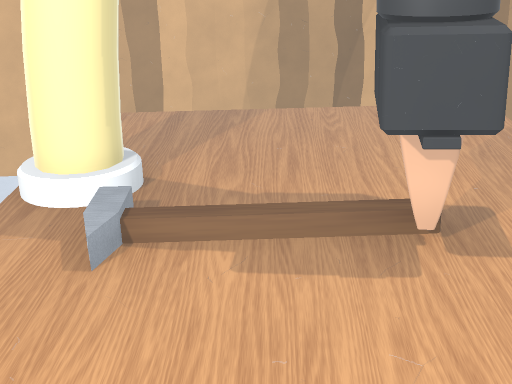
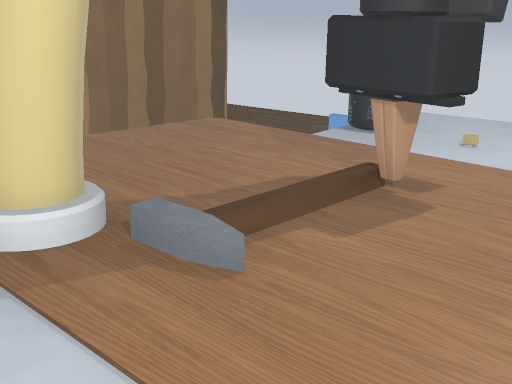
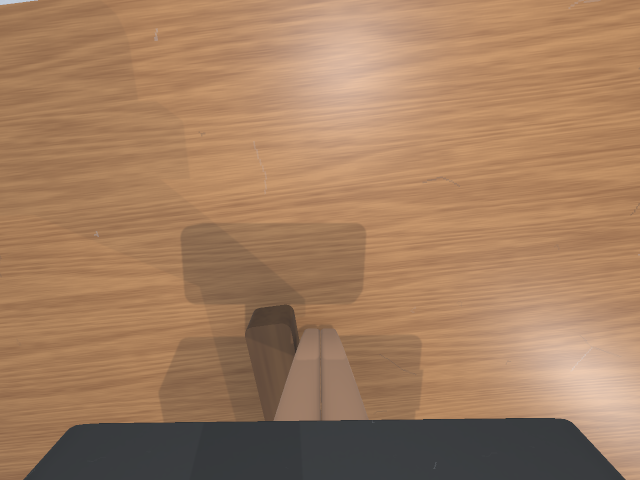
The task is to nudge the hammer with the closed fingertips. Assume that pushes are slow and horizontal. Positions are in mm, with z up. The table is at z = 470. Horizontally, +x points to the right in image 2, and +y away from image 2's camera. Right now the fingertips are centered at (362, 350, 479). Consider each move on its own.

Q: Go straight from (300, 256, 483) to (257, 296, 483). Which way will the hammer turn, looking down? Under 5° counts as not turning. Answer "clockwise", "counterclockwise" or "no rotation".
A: counterclockwise

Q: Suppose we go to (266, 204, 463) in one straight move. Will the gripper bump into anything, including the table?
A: Yes.

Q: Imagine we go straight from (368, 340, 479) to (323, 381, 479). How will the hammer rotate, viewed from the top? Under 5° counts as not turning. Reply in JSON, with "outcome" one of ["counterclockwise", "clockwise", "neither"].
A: {"outcome": "counterclockwise"}

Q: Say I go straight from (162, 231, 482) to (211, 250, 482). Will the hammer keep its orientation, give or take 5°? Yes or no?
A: No

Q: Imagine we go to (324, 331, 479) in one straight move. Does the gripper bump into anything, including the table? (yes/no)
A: yes

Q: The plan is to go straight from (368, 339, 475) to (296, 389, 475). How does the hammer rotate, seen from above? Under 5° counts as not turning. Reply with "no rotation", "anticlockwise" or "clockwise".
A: anticlockwise

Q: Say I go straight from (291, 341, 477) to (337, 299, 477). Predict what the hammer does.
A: It slides, and turns clockwise by about 25° (seen from above).

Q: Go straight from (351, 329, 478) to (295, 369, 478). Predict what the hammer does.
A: It slides, and turns counterclockwise by about 20° (seen from above).

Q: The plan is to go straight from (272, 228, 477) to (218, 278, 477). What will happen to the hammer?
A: It slides, and turns counterclockwise by about 55° (seen from above).
